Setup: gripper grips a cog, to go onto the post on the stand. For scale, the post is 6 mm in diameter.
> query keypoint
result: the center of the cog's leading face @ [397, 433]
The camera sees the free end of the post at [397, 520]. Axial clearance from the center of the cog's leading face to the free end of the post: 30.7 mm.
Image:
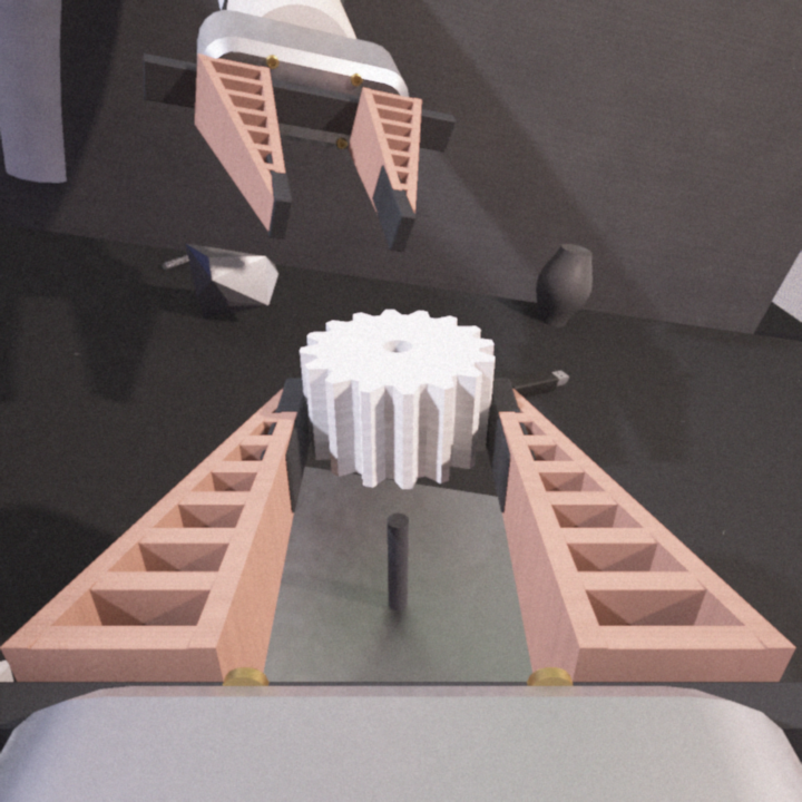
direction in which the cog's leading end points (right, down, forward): [0.00, 0.86, 0.50]
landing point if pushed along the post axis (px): [397, 528]
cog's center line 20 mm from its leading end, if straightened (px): [397, 359]

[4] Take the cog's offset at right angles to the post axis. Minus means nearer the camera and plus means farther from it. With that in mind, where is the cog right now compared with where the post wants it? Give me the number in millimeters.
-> -3.4 mm

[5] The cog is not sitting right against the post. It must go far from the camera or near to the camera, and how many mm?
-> Far from the camera, by 3.4 mm.
